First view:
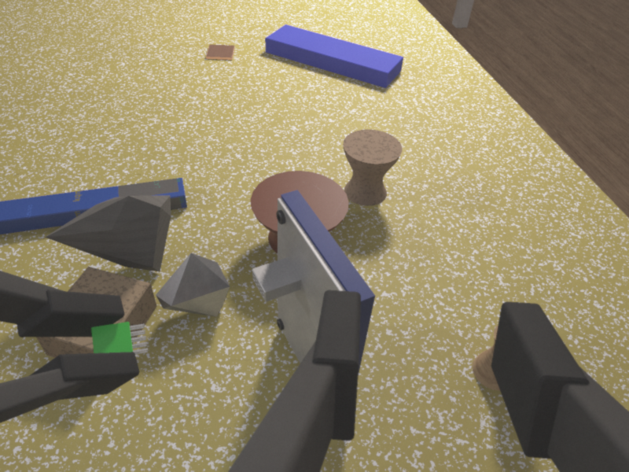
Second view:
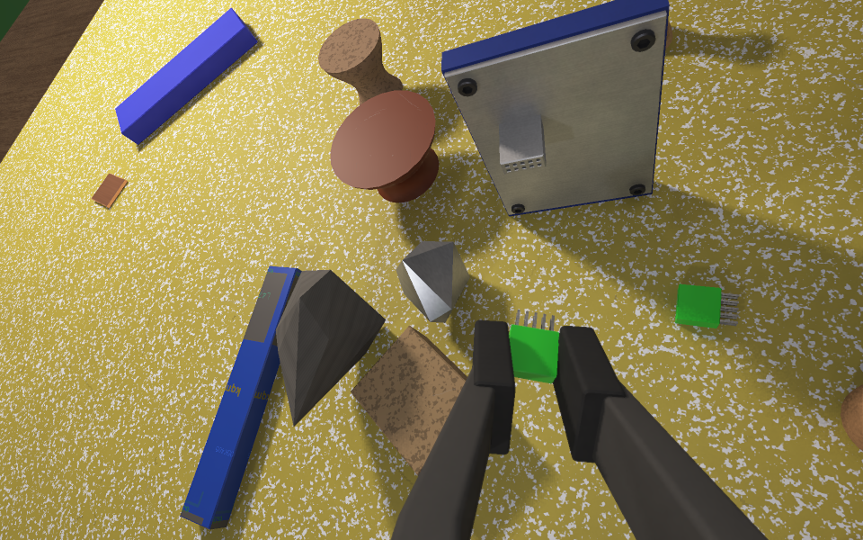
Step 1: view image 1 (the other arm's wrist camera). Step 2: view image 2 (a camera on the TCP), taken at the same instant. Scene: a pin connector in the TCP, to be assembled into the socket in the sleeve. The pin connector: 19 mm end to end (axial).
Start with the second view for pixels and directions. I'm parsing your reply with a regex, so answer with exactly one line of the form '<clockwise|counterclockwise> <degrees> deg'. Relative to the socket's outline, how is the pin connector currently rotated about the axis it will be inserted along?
clockwise 19 deg

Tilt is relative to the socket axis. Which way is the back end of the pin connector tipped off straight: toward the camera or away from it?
The back end is tipped toward the camera.

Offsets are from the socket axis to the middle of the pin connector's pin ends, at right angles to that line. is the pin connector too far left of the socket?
no

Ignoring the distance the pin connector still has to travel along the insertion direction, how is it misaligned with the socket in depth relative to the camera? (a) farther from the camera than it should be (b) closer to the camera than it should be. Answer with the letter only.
a

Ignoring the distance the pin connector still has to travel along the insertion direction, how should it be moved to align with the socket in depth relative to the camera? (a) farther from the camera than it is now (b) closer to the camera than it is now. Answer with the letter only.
b

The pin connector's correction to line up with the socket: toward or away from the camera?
Toward

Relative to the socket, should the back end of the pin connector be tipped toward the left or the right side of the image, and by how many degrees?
Toward the right side, 7 degrees

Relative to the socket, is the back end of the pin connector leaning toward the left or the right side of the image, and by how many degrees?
Toward the left side, 7 degrees
